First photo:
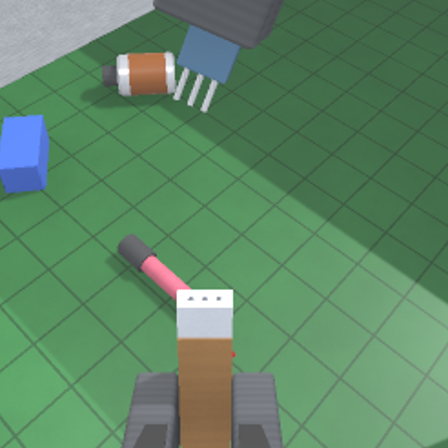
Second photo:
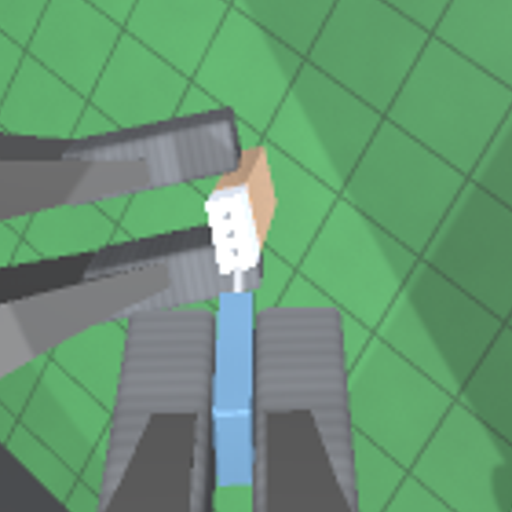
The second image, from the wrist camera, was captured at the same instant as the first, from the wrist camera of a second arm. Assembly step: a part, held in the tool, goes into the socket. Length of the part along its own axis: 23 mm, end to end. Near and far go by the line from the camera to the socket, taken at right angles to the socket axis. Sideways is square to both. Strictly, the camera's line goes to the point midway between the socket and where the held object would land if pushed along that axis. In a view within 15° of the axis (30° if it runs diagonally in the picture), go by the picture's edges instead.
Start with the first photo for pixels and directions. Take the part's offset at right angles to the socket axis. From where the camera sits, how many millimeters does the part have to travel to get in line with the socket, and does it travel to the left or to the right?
2.2 mm, to the right
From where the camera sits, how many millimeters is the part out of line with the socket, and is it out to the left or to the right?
2.2 mm, to the left
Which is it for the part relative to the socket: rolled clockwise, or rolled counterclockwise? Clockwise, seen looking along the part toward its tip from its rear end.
Clockwise
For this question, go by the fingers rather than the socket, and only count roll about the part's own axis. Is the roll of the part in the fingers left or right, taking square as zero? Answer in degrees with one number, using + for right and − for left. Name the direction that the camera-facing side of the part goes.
2.1
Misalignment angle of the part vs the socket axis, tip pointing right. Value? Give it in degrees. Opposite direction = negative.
-21.0
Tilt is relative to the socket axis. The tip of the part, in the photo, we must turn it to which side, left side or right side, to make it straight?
right
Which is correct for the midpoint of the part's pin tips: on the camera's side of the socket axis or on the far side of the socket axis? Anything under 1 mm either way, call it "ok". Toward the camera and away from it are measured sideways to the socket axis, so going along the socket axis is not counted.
Far side
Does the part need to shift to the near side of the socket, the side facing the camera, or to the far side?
near
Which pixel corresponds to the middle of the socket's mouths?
[204, 298]
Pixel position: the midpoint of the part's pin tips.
[189, 104]
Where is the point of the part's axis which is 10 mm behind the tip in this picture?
[210, 50]
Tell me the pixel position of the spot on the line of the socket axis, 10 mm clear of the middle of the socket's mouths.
[204, 251]
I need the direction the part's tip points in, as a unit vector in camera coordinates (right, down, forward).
[-0.37, 0.87, 0.34]
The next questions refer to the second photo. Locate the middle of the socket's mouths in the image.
[230, 234]
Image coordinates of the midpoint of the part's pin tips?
[239, 288]
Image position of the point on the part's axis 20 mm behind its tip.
[234, 425]
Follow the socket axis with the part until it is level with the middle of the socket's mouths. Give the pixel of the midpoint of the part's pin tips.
[267, 209]
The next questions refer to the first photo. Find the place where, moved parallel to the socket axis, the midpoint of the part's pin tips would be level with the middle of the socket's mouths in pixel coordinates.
[192, 279]
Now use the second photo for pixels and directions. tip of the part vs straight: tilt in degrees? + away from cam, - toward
-17.3°
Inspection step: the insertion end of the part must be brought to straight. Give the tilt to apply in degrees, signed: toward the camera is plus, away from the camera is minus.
-17.3°
